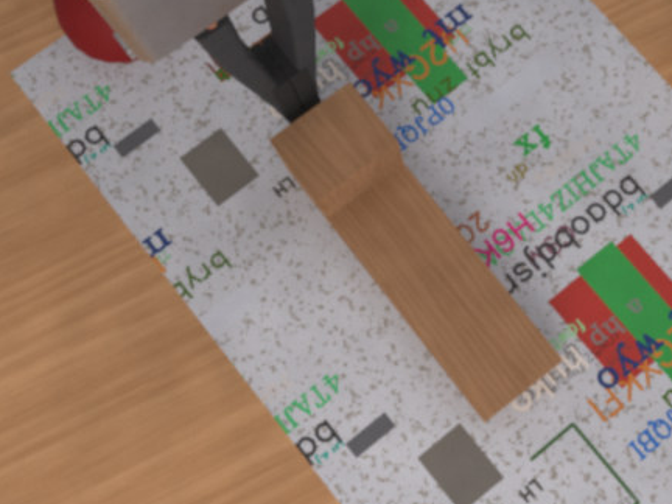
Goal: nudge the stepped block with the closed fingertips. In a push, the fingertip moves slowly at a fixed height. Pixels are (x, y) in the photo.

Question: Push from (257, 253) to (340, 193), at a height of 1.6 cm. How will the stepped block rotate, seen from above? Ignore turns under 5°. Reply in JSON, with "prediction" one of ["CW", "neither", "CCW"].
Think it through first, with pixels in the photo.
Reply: In the photo, it goes mostly right.
The center of mass is at (395, 227).
The push's line passes above the center of mass.
Pushing right, above the center of mass, turns it clockwise.
Answer: {"prediction": "CW"}
